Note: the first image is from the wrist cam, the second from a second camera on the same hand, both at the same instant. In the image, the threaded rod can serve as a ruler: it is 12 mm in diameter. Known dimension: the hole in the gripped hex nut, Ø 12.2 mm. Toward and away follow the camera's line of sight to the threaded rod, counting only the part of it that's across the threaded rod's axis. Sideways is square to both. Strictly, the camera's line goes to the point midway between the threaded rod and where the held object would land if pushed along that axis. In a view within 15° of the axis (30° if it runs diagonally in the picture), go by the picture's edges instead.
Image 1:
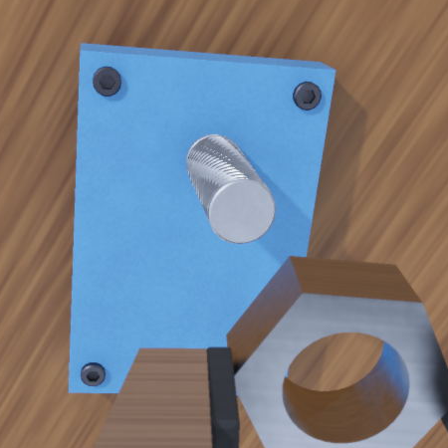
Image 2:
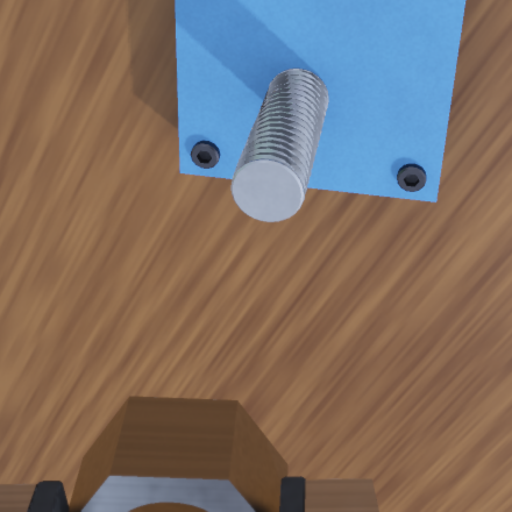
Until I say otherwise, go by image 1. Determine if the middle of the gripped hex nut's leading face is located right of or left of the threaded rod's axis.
Right
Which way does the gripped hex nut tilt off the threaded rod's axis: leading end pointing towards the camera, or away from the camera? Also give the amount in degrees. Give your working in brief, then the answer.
If it were straight, the gripped hex nut would be seen about 33° from end-on
It's seen about 28° from end-on
Its tail end leans 33 - 28 = 5° towards the camera, so its leading end points away from the camera
Final answer: Away, 5 deg
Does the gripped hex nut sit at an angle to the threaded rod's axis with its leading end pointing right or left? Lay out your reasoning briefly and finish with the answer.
Leading end at (327, 341)
10 mm back along its center line: (345, 388)
If it were straight, that would be at (356, 390)
The difference has a component of 9.0 px left
At about 10.44 px/mm, that's 9.0 / 10.44 = 0.9 mm
Its tail end leans asin(0.9 / 10) = 5° that way, so its leading end points right
Final answer: Right
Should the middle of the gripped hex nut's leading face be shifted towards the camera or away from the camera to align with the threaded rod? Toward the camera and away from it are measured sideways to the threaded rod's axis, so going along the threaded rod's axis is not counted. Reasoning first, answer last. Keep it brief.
Image 1: leading end at (327, 341), threaded rod at (242, 212)
Image 2: leading end at (186, 458), threaded rod at (266, 192)
Let g be the gap along the axis, d the offset away from image 1's camera, and s the offset to the right in image 1
s ≈ 1.1 mm
In image 1 it looks 16.7 mm out along the axis: 0.36 g + 0.93 d - 0.01 s = 16.7
In image 2 it looks 30.2 mm out along the axis: 0.56 g - 0.54 d + 0.62 s = 30.2
Solving: g = 51.0 mm, d = -1.8 mm
Final answer: Away
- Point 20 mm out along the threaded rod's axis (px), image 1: (267, 256)
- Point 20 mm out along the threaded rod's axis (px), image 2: (241, 270)
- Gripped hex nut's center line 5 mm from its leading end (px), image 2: (179, 497)
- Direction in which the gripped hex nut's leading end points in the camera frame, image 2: [-0.01, -0.53, 0.85]
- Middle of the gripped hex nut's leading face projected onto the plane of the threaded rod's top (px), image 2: (267, 204)
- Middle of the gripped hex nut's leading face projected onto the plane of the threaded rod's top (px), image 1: (243, 200)
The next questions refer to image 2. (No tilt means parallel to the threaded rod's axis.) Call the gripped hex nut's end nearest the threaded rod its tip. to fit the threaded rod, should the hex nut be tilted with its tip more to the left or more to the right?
right
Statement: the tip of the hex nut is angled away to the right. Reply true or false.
false
